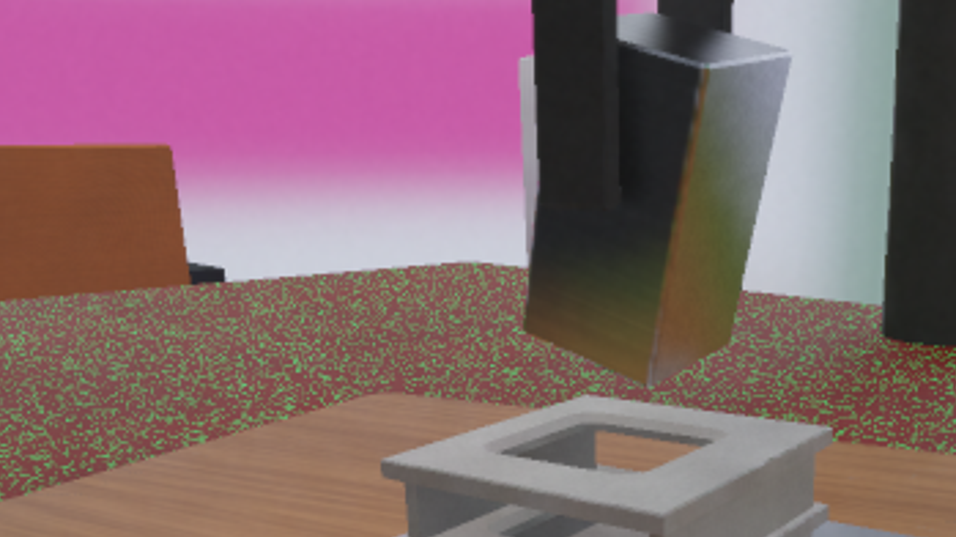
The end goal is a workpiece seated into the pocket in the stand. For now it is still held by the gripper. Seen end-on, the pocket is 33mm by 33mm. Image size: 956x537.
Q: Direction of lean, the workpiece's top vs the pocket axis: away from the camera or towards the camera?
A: Towards
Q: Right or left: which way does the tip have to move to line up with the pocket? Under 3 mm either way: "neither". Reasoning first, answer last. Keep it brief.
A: Tip at (627, 338), pocket at (606, 439)
Gap along the axis ≈ 20.0 mm
Pushed straight in, it lands at (629, 444)
Its miss has a component of 22.6 px right
Scale that way ≈ 5.25 px/mm
Offset = 22.6 / 5.25 = 4.3 mm
=> Left
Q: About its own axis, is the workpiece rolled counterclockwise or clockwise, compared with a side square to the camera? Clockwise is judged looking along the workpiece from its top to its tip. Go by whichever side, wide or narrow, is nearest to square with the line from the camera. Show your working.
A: Across its tip, its midline runs from (569, 313) to (690, 365)
Square to the camera, that would run from (554, 326) to (700, 350)
So it's rolled about 31° clockwise
=> Clockwise
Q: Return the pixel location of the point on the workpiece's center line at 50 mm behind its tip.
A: (674, 47)
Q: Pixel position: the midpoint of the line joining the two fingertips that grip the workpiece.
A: (640, 204)
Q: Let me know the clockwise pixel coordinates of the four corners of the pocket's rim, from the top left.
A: (484, 447), (586, 412), (723, 432), (630, 473)
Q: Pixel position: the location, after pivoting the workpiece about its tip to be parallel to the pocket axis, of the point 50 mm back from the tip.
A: (624, 39)
